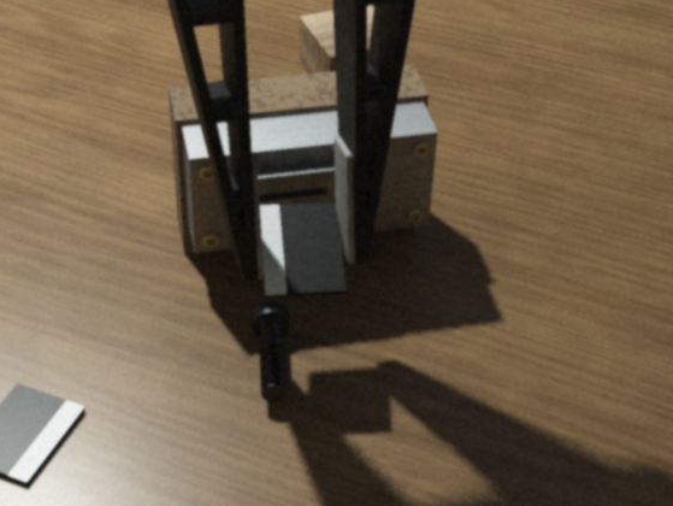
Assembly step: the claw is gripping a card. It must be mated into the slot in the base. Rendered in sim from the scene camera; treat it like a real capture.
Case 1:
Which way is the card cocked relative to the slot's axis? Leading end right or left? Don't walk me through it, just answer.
right

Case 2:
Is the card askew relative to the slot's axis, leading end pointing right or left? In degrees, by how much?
right, 10 degrees

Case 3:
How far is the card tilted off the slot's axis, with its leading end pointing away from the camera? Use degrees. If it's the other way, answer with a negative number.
-16

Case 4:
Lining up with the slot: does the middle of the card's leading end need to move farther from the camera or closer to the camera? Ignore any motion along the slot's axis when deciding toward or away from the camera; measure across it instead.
farther
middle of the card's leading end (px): (297, 205)
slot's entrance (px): (289, 194)
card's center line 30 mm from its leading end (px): (305, 288)
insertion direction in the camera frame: [-0.21, -0.64, 0.74]
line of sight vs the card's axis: 56 degrees
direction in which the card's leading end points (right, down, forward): [-0.10, -0.84, 0.53]
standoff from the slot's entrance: 12.4 mm
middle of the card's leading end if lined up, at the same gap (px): (296, 219)
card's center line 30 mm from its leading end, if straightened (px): (316, 268)
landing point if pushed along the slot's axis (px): (289, 181)
